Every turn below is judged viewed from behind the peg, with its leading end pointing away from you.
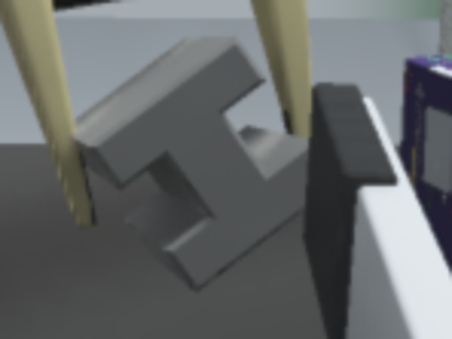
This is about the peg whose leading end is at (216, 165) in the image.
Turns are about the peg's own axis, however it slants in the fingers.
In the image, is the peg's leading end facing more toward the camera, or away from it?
toward
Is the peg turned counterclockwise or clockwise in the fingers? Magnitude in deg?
clockwise, 26°
